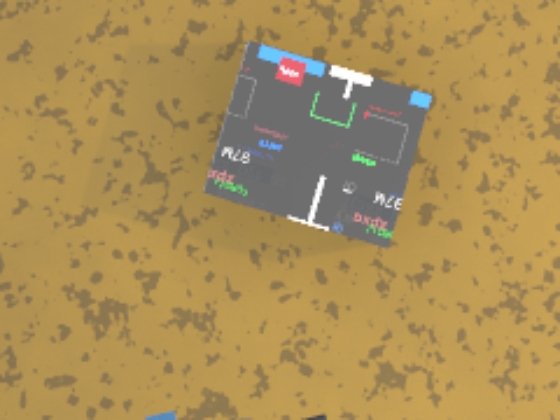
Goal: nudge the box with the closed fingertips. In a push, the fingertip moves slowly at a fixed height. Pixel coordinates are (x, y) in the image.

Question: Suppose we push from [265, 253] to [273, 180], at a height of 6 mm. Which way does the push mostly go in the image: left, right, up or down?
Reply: up

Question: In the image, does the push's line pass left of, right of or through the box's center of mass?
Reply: Left of it

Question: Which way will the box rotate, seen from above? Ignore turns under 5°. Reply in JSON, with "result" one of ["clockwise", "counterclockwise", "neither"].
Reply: {"result": "clockwise"}
